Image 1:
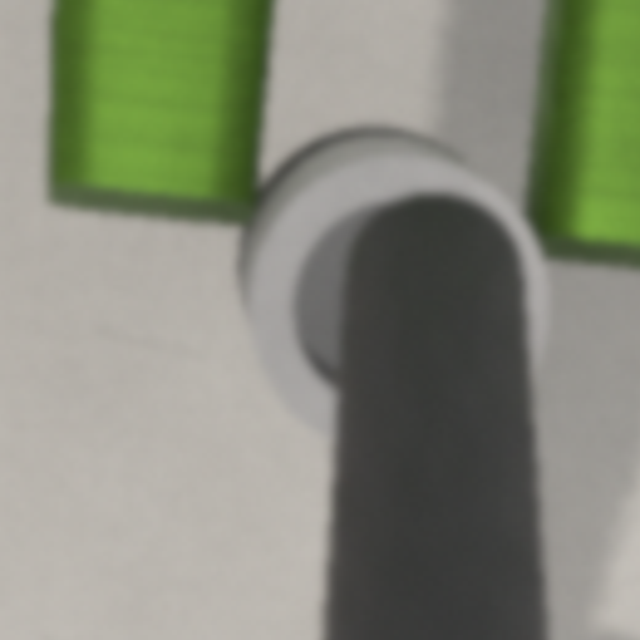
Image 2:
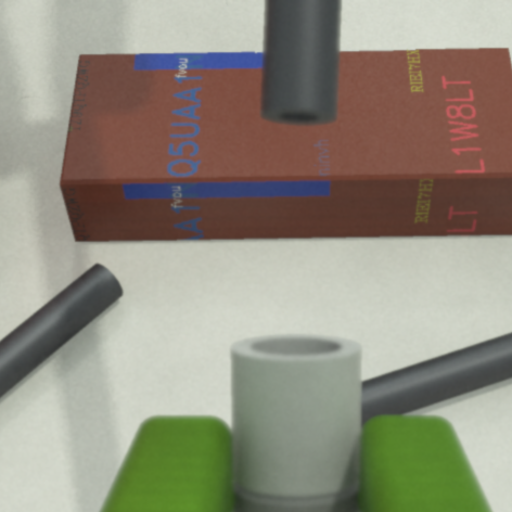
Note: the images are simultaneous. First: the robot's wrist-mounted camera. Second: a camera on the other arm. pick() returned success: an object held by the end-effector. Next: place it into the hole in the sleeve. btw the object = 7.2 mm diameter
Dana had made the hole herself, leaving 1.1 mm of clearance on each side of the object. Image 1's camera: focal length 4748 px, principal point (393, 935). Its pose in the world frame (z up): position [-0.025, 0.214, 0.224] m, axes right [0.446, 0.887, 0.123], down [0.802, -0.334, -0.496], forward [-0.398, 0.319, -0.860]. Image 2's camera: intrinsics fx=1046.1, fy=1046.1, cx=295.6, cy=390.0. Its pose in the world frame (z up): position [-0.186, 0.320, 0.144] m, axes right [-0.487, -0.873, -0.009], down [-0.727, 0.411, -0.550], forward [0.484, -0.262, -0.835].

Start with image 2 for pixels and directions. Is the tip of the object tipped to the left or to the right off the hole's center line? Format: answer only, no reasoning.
left
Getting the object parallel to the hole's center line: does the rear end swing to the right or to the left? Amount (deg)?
left, 2°
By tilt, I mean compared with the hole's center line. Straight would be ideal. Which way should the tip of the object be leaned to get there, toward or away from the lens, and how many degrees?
Away from the lens, 11°
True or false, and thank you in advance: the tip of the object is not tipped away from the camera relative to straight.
True
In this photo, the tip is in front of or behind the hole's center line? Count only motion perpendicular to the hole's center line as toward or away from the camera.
in front
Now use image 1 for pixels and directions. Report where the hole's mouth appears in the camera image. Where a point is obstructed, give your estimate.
(399, 307)
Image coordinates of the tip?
(434, 279)
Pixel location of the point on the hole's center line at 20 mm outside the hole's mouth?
(427, 354)
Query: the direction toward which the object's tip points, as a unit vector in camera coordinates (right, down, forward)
[0.01, -0.40, 0.92]
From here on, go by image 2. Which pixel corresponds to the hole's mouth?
(296, 346)
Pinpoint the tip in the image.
(298, 117)
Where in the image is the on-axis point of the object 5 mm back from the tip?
(300, 63)
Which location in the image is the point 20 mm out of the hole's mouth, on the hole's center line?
(296, 145)
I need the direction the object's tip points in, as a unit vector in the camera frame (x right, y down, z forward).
[-0.04, 1.00, 0.05]
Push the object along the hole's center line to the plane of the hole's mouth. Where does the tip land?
(298, 352)
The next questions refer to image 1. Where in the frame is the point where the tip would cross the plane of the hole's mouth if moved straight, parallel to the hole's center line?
(402, 234)
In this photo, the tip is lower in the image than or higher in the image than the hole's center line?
higher
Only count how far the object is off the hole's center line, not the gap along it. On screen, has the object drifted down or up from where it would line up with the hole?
Up
